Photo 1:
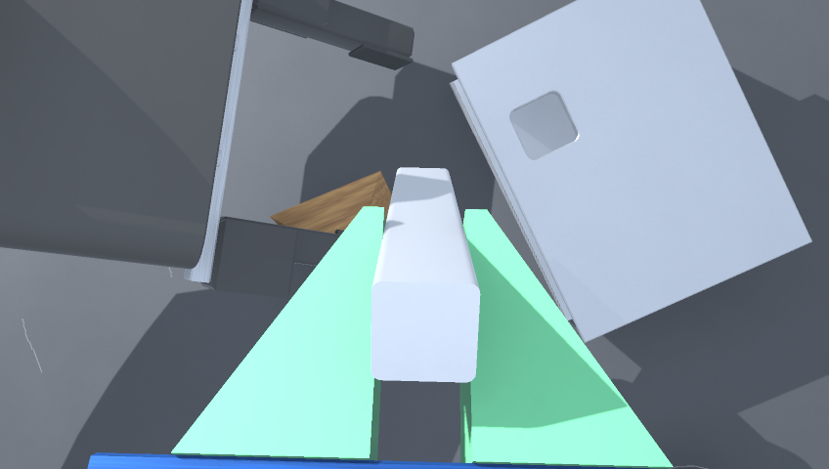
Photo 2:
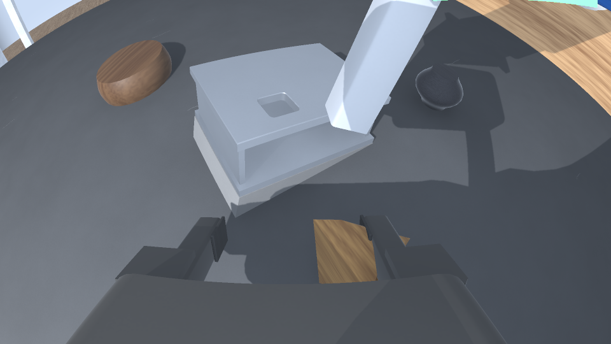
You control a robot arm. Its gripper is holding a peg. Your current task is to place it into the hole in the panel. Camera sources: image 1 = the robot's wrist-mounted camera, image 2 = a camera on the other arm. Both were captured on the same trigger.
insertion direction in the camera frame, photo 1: [0.08, -0.07, 0.99]
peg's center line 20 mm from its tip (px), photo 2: (370,70)
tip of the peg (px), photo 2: (345,118)
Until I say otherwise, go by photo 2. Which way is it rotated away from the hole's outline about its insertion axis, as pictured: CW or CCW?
CW
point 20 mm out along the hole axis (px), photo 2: (282,67)
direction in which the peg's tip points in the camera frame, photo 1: [0.02, -0.26, 0.97]
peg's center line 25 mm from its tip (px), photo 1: (422,215)
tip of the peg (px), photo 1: (422,193)
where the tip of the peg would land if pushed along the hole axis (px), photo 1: (426,193)
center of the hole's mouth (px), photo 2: (278,104)
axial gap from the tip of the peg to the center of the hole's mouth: 21 mm
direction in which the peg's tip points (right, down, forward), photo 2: [-0.33, 0.68, 0.66]
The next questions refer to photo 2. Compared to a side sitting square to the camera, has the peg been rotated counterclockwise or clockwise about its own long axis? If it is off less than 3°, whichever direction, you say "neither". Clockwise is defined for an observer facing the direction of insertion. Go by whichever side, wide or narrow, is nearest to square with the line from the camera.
counterclockwise
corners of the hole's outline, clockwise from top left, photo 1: (507,113), (557,88), (580,137), (530,161)
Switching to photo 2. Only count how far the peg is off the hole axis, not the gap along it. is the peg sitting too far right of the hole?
yes
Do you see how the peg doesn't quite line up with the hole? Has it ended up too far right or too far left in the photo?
It's ended up too far right.
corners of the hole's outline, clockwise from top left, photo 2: (256,99), (284,91), (301,109), (271,118)
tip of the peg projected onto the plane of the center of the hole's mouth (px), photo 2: (333,157)
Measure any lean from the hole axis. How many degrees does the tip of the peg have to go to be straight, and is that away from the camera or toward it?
7°, away from the camera
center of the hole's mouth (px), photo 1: (544,125)
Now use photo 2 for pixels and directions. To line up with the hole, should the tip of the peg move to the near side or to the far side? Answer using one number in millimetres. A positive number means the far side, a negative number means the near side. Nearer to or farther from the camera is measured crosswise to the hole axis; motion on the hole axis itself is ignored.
+29
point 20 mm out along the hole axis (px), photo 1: (553,117)
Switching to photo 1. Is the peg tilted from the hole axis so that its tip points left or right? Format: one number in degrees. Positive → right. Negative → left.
-4
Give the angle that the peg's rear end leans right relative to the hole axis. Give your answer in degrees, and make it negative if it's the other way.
+4
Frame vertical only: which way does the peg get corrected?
Toward the top
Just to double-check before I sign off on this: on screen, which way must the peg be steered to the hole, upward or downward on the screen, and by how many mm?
Upward, 20 mm
